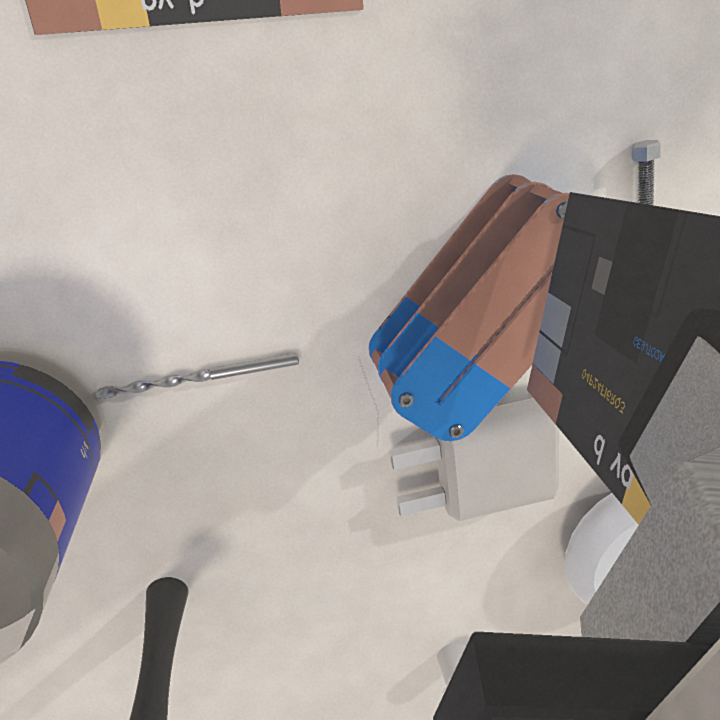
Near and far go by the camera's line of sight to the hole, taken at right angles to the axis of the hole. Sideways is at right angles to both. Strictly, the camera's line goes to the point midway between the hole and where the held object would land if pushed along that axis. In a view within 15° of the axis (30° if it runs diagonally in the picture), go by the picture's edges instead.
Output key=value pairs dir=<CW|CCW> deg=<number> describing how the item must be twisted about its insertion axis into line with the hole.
dir=CW deg=31
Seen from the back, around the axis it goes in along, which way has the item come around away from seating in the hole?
Counterclockwise
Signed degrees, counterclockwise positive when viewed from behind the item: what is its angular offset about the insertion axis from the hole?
+31
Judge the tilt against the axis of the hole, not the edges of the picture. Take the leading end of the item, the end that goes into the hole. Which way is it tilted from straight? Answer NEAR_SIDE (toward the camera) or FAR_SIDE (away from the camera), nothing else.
FAR_SIDE
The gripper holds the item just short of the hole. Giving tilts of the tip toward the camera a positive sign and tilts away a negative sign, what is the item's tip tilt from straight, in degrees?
-10°
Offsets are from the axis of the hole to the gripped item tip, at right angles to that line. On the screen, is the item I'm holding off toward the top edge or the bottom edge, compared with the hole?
top
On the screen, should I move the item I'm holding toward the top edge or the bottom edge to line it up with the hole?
bottom
